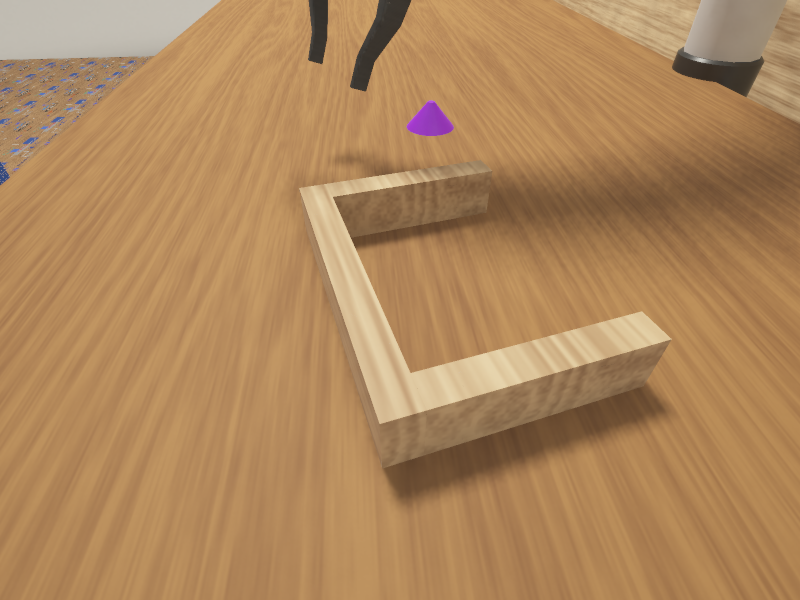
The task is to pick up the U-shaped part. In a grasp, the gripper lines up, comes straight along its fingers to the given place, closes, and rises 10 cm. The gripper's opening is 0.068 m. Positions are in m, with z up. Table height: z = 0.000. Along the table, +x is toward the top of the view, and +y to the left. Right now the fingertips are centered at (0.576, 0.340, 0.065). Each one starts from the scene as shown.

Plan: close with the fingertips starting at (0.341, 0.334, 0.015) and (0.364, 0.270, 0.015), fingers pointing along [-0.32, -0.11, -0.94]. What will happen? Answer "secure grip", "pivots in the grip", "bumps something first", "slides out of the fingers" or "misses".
secure grip

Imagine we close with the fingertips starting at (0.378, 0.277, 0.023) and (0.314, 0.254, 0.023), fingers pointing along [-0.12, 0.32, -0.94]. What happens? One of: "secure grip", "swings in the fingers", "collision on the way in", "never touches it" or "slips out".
secure grip

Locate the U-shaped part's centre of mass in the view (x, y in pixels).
(411, 279)
